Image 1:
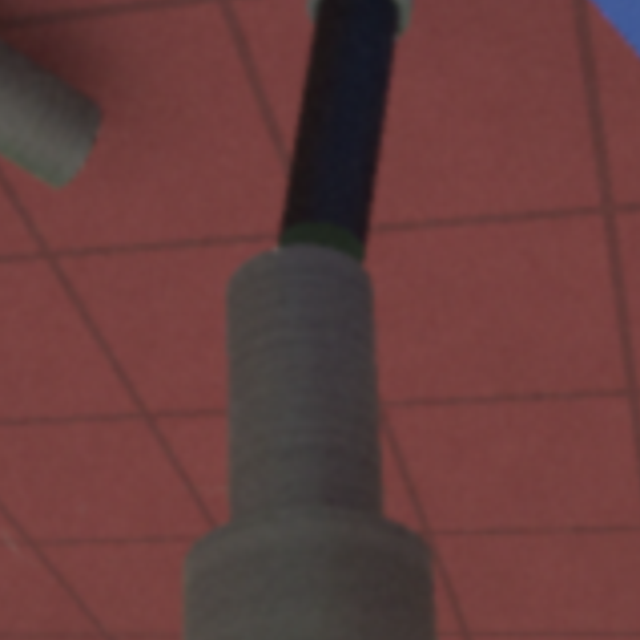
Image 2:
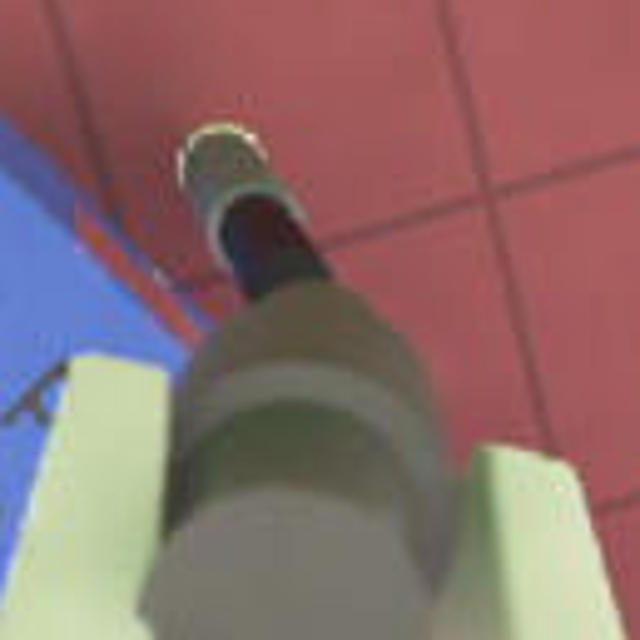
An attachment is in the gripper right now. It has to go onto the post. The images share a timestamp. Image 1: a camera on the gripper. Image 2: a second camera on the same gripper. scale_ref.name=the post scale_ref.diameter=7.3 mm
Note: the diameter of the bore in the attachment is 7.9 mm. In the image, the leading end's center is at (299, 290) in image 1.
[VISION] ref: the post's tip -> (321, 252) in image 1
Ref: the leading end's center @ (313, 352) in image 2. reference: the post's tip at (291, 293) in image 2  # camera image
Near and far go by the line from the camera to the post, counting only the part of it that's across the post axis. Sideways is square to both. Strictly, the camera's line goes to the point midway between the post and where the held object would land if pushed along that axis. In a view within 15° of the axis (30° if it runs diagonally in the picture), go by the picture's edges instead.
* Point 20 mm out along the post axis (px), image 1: (288, 464)
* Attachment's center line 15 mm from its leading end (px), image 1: (304, 460)
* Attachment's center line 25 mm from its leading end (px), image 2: (304, 436)
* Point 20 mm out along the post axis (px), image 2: (326, 356)
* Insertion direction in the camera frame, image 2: [-0.13, -0.31, 0.94]
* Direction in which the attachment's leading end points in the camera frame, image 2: [0.03, -0.28, 0.96]
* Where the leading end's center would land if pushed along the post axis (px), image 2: (302, 333)
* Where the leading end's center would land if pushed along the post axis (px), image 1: (310, 224)
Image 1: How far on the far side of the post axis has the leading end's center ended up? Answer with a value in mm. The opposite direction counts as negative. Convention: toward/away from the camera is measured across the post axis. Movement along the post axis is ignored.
-3.2
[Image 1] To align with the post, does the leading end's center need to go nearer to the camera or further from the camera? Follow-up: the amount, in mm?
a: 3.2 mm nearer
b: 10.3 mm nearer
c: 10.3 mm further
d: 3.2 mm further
d
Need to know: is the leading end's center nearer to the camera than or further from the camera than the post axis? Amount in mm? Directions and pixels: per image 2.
Further, 3.3 mm
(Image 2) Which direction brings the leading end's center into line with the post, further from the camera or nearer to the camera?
Nearer
